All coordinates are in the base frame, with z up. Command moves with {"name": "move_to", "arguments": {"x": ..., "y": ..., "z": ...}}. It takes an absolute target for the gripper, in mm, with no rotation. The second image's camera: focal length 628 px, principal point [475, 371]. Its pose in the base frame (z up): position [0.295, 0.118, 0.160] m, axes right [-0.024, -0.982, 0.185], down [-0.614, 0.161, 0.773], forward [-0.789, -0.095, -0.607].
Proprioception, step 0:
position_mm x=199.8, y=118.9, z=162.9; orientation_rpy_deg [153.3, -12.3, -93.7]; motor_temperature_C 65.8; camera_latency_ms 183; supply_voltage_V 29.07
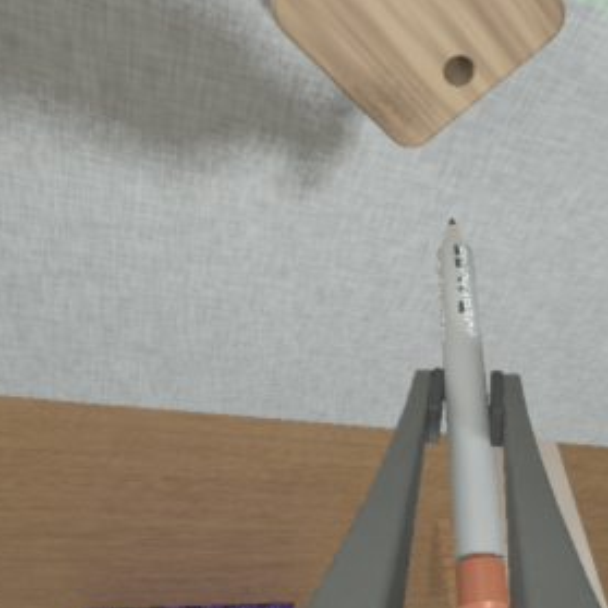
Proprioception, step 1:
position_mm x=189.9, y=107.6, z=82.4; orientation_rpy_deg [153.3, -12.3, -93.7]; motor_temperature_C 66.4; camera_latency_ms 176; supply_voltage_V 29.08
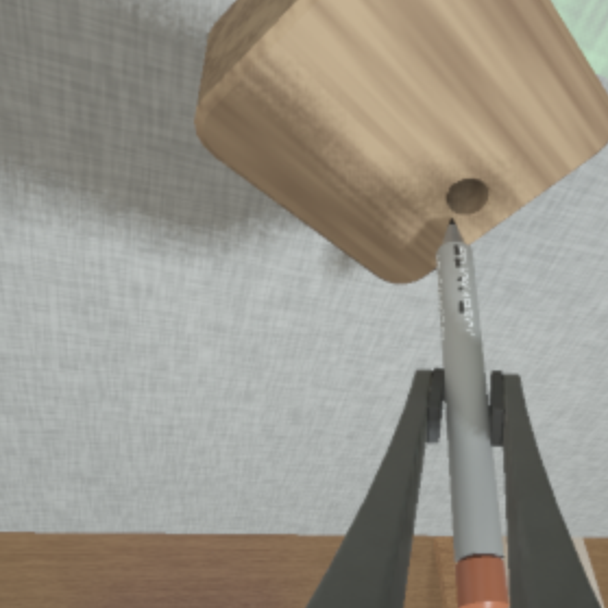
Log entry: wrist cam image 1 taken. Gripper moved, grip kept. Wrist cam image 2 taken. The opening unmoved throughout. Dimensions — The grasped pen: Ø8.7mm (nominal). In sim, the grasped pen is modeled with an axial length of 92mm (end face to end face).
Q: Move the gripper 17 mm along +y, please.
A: {"name": "move_to", "arguments": {"x": 189.9, "y": 124.6, "z": 82.4}}
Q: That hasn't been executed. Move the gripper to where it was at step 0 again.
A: {"name": "move_to", "arguments": {"x": 199.8, "y": 118.9, "z": 162.9}}
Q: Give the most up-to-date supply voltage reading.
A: 29.08 V
